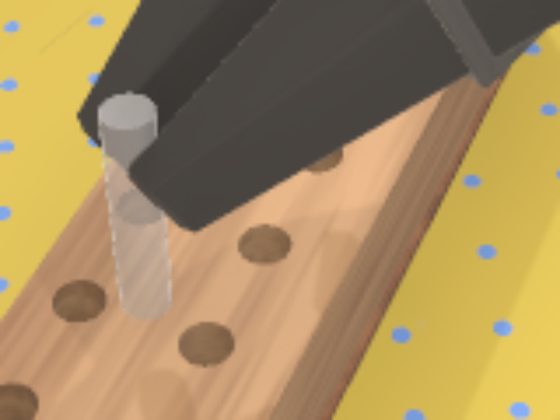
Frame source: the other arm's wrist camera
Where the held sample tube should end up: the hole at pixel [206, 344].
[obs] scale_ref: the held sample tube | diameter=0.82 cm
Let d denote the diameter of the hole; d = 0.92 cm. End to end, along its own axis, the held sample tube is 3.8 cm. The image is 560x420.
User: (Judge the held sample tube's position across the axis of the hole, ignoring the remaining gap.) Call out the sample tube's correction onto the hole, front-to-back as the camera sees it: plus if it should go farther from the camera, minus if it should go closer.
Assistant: -3 mm
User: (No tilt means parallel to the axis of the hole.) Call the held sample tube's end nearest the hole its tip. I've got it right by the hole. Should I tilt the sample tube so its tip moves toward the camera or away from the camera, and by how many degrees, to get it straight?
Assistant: Tip away from the camera, 6°
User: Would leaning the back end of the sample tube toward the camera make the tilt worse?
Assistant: No
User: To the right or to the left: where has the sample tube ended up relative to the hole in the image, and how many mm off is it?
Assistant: To the left, 9 mm
